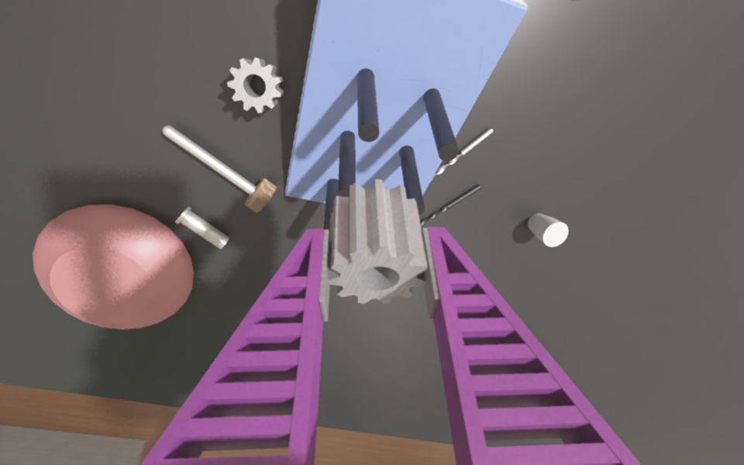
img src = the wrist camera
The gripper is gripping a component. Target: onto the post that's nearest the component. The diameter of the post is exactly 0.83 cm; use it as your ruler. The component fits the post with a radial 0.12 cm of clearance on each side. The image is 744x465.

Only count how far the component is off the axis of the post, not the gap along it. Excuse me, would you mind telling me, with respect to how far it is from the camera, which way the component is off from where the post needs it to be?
Too near the camera
